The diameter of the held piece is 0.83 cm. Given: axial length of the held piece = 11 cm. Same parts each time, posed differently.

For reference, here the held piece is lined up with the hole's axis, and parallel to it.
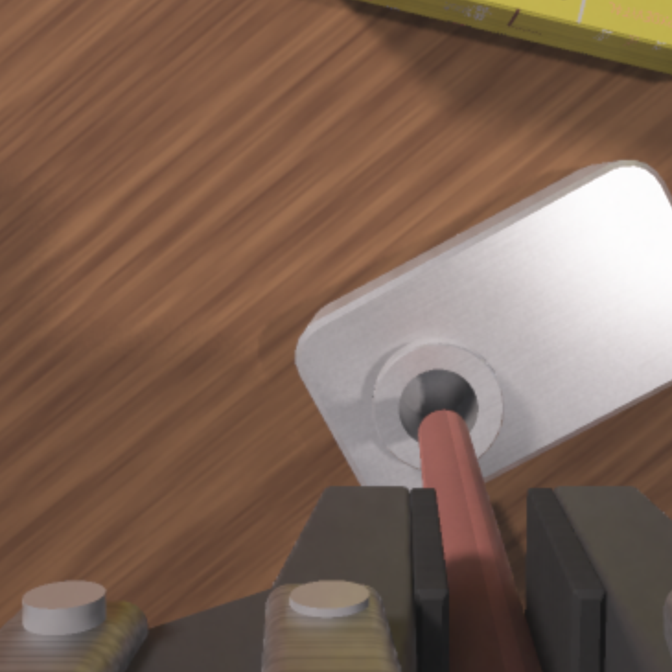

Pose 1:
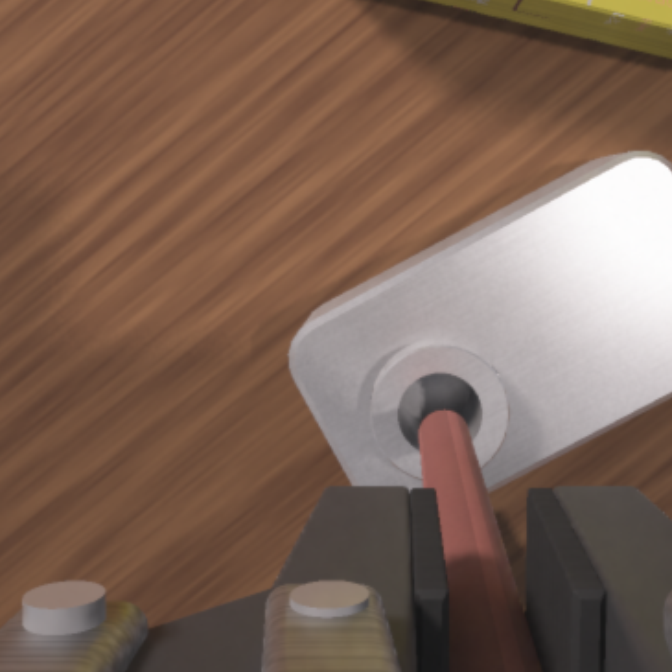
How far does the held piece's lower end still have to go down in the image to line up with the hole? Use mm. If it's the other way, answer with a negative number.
-1.2

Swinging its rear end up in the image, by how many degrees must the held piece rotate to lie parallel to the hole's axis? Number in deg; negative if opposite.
0

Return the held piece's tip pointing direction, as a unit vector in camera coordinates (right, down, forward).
[-0.01, -0.12, 0.99]
